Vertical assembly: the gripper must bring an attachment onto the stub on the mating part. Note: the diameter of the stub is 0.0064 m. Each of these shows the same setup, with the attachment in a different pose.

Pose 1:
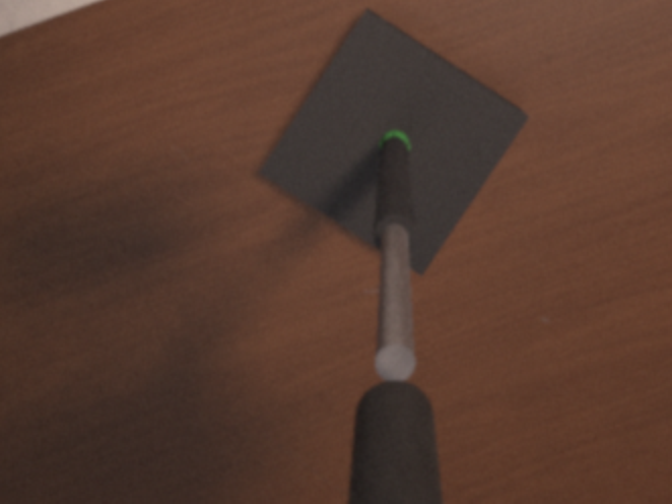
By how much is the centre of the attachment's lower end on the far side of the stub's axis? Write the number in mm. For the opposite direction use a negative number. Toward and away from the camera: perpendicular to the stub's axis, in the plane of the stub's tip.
0.0
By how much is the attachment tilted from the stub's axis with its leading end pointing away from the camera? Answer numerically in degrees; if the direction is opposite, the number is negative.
0
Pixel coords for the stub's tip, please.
(395, 363)

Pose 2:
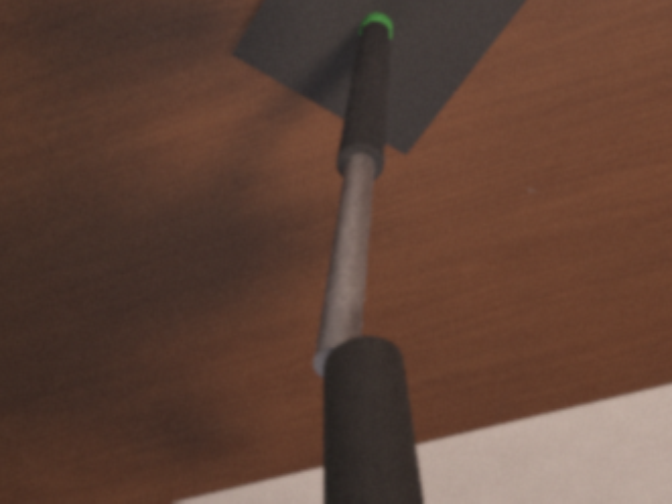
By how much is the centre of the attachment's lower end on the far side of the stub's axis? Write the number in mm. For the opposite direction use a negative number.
-1.3
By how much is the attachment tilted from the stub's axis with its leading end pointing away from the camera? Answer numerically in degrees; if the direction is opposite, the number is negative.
1
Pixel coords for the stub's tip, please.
(336, 364)
